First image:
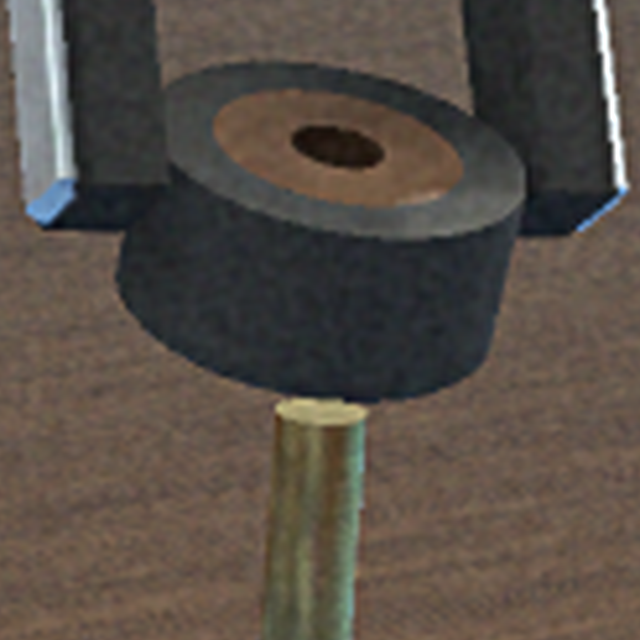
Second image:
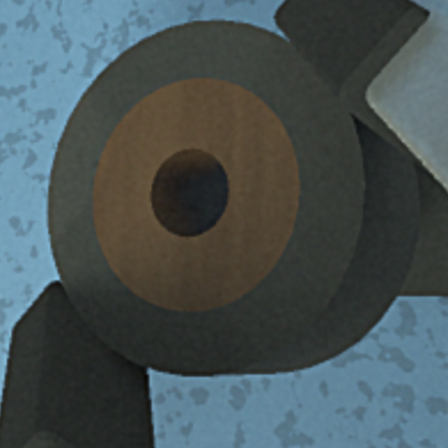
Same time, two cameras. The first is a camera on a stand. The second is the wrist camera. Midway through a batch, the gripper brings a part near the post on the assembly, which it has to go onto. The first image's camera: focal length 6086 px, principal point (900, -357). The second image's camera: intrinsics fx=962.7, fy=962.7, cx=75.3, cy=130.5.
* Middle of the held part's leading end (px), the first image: (302, 312)
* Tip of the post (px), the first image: (321, 411)
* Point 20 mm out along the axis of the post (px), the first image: (335, 217)
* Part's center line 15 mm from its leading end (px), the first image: (331, 178)
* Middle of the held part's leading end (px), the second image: (262, 212)
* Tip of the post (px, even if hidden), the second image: (267, 226)
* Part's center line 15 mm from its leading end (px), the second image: (204, 196)
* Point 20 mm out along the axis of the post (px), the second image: (226, 230)
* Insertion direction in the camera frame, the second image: [0.42, 0.07, 0.91]
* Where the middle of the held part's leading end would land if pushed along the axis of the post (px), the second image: (281, 212)
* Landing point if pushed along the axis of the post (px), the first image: (295, 412)

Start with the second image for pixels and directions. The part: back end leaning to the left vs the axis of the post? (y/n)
Yes

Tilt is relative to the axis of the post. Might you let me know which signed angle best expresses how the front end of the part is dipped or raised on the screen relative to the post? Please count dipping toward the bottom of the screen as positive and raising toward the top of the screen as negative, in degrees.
+7°

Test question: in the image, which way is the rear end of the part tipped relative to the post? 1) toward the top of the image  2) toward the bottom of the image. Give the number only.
1

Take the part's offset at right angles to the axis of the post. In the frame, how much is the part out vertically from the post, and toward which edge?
1.9 mm, toward the top edge

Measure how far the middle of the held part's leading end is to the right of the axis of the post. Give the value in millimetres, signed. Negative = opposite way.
+1.9

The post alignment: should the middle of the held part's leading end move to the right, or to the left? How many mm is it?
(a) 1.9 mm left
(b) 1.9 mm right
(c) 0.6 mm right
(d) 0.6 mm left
a

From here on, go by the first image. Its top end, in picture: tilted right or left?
right

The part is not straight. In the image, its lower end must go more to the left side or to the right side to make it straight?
right
